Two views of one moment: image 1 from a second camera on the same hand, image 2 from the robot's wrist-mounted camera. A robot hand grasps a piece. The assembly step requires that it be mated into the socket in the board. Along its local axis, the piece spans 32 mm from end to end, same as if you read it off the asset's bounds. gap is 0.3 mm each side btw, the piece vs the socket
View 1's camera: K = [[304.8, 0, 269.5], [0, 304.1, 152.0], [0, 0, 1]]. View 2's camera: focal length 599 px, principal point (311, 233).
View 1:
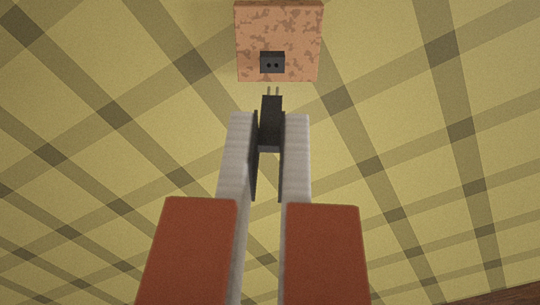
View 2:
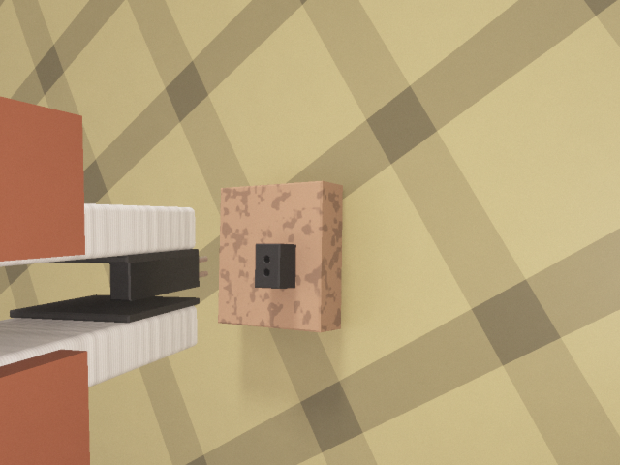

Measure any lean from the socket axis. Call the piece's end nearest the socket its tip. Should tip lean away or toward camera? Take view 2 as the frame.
toward
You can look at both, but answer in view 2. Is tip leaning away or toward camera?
away
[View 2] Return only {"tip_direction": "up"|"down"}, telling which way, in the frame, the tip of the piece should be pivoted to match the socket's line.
{"tip_direction": "down"}
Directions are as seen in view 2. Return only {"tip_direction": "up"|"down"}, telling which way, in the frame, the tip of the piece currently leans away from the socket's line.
{"tip_direction": "up"}
